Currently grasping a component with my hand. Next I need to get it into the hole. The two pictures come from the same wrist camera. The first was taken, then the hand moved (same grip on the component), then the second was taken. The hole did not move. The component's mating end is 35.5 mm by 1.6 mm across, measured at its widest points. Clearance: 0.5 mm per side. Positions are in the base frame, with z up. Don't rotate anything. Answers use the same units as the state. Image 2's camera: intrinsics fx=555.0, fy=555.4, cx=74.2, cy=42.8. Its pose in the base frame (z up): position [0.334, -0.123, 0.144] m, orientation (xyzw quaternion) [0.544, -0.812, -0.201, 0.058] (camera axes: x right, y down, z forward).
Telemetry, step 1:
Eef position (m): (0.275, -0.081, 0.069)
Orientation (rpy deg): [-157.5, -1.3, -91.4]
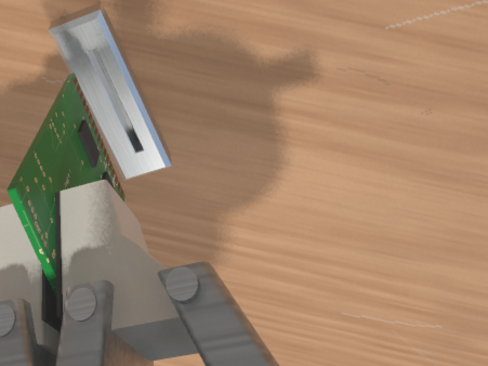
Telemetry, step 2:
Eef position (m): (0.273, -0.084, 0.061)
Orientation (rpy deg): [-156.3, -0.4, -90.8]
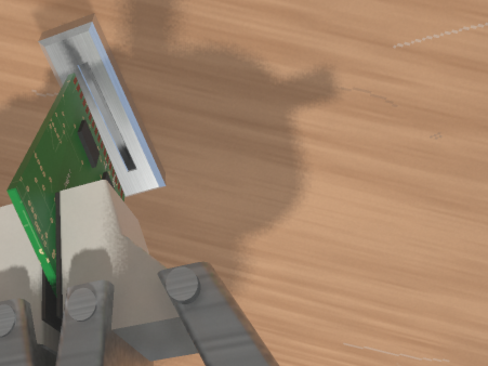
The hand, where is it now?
(0.273, -0.084, 0.061)
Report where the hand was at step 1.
(0.275, -0.081, 0.069)
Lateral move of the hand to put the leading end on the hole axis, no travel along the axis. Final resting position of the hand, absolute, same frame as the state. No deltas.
(0.269, -0.084, 0.061)
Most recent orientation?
[-156.3, -0.4, -90.8]
